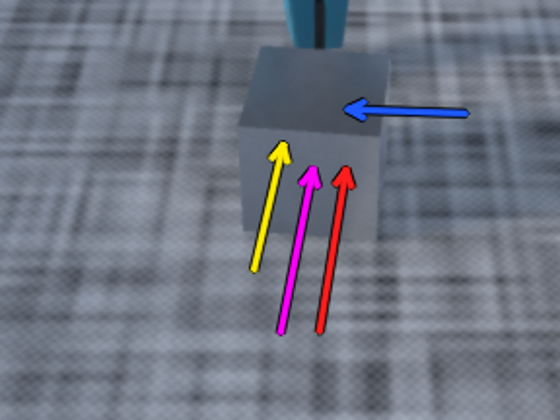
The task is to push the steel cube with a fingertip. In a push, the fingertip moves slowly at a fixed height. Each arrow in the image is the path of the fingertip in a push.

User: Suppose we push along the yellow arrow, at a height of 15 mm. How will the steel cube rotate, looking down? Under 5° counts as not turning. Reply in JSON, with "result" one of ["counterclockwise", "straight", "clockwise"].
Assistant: {"result": "clockwise"}

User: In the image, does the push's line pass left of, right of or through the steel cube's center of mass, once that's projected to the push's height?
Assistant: Left of it

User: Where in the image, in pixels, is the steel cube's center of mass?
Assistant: (317, 141)

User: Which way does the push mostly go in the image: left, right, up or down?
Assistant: up
